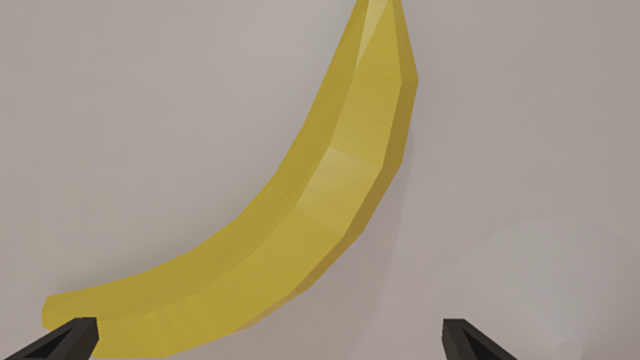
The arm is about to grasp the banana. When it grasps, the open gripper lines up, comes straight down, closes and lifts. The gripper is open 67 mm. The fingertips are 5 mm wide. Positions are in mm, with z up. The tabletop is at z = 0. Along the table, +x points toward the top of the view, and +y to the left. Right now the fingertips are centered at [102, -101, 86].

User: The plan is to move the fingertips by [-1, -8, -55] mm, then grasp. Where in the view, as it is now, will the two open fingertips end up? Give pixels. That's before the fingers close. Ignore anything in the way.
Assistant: [197, 222] and [433, 223]

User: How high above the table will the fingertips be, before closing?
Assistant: 31 mm

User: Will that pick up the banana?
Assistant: No.

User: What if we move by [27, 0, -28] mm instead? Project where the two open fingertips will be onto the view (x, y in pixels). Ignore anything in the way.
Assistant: [130, 154] and [427, 155]

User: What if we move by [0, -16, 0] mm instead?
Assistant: [178, 328] and [522, 329]
